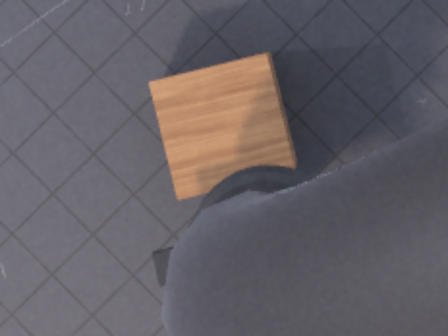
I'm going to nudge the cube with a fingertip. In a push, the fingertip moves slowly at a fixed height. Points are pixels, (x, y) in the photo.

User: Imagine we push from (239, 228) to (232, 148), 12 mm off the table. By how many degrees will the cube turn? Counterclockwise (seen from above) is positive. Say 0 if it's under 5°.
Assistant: 0
